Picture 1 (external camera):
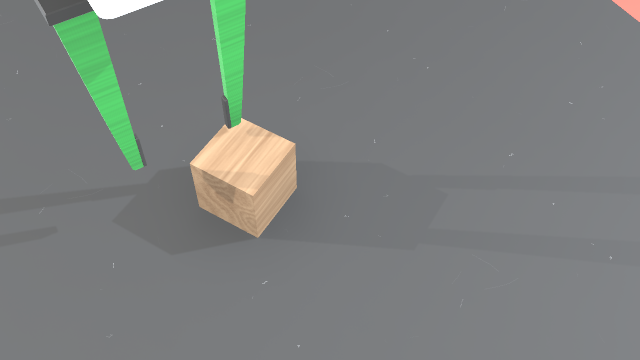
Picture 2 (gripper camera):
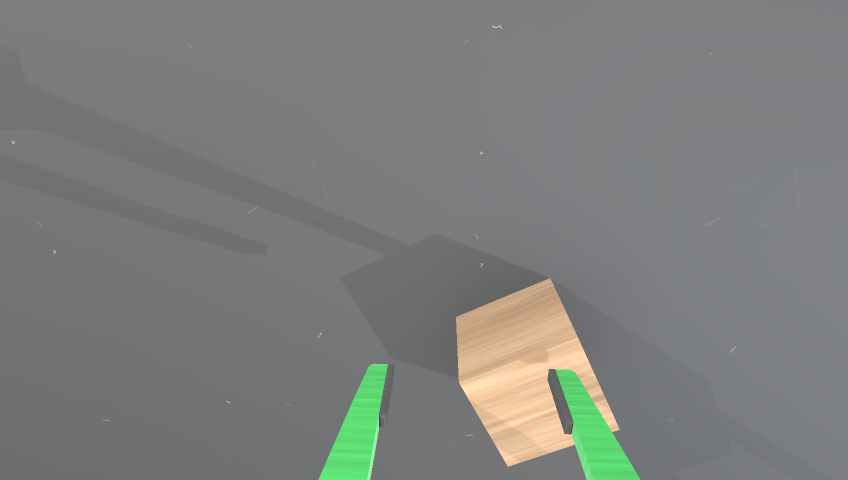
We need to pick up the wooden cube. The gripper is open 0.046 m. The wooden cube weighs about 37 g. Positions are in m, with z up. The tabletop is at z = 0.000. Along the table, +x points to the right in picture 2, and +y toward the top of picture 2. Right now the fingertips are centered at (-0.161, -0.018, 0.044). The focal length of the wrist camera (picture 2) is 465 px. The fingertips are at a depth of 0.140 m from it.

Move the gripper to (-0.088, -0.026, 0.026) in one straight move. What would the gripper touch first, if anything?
The wooden cube

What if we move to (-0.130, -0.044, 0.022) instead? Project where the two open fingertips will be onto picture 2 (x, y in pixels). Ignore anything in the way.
(486, 391) and (614, 395)

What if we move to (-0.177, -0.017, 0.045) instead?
(341, 366) and (494, 371)
